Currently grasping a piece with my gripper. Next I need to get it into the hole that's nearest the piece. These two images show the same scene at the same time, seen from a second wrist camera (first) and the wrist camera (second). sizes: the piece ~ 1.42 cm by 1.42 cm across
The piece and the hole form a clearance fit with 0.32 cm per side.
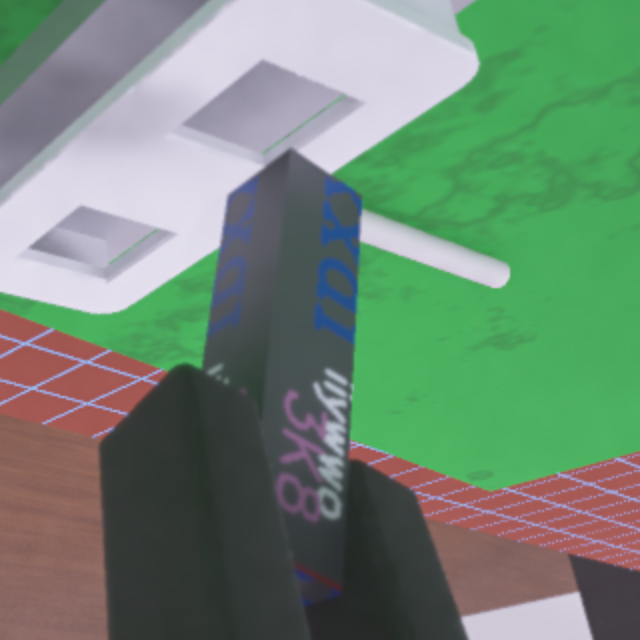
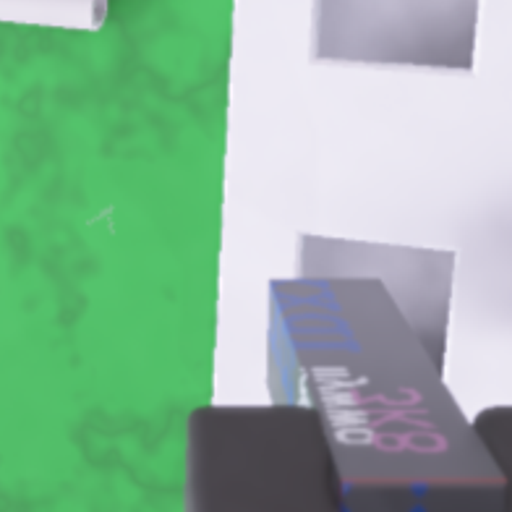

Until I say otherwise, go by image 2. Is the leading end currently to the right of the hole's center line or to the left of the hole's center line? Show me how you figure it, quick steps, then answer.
Leading end at (321,330), hole at (370,316)
Gap along the axis ≈ 11.4 mm
Pushed straight in, it lands at (338,306)
Its miss has a component of 32.3 px left
Scale that way ≈ 7.38 px/mm
Offset = 32.3 / 7.38 = 4.4 mm
So: left
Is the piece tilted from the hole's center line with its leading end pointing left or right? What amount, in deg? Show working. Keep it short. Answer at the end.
Leading end at (321,330)
50 mm back along its center line: (392,492)
If it were straight, that would be at (217,476)
The difference has a component of 169.7 px right
At about 10.24 px/mm, that's 169.7 / 10.24 = 16.6 mm
Its tail end leans asin(16.6 / 50) = 19° that way, so its leading end points left
So: 19° left
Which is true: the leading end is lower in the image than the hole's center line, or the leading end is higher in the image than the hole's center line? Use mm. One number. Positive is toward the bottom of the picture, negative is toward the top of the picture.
-1.0
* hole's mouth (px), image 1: (264,120)
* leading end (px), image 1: (293,193)
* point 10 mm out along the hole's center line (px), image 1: (275,175)
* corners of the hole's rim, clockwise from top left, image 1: (170,136), (262,62), (360,103), (266,170)
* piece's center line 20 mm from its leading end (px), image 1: (283,296)
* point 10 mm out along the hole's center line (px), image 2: (357,338)
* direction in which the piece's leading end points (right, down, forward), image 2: [0.00, -0.25, 0.97]
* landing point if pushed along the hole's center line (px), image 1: (281,130)
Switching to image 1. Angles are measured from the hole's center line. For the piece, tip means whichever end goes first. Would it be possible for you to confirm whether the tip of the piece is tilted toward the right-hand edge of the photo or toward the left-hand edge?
It is tilted toward the right-hand edge.
